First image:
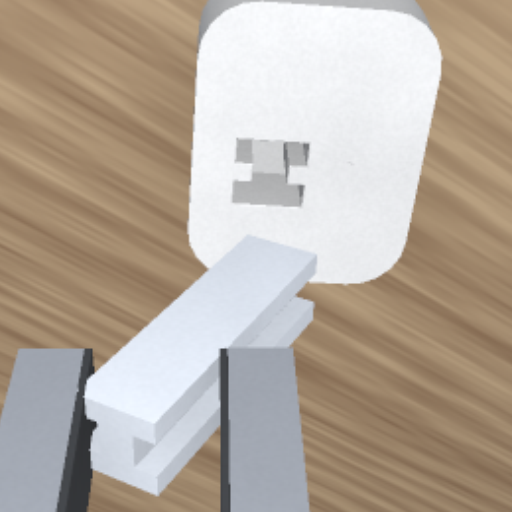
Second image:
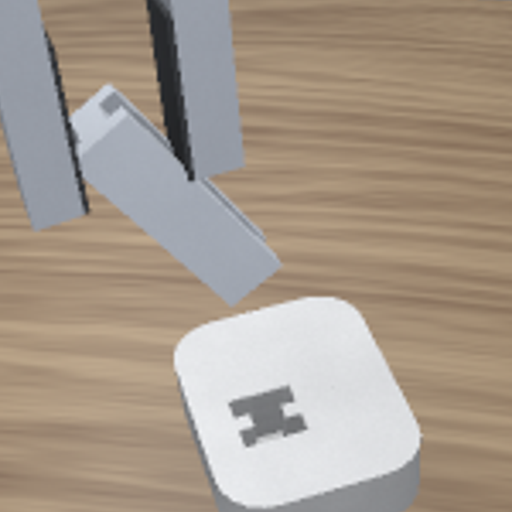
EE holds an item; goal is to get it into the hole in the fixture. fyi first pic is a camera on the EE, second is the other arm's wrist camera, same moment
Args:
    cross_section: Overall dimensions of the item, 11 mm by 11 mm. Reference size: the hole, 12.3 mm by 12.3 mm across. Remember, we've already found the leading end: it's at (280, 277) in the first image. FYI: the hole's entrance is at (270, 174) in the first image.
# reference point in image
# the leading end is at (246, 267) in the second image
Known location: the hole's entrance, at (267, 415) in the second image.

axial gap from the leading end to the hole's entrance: 35.9 mm
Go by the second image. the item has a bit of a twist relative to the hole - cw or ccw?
ccw
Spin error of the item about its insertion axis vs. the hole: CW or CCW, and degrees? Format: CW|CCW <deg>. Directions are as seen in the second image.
CCW 4
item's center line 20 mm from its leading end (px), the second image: (176, 203)
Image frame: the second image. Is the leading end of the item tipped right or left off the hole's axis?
right
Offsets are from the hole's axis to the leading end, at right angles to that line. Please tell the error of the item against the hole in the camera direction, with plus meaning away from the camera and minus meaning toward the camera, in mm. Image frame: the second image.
+1.8 mm
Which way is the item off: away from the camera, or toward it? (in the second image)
away
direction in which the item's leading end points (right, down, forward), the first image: [0.48, -0.52, 0.70]
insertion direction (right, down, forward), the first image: [-0.01, -0.61, 0.79]
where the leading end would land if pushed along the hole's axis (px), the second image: (263, 408)
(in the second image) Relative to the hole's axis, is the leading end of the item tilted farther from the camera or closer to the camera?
farther
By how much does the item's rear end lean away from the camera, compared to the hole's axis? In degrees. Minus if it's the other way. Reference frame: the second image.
-8
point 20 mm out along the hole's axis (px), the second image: (258, 340)
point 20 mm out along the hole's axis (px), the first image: (275, 232)
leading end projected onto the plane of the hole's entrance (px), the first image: (269, 164)
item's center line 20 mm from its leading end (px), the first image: (211, 348)
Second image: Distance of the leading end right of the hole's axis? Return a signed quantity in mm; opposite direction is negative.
-0.6
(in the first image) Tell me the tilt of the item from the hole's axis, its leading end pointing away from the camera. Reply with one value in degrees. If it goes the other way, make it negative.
5
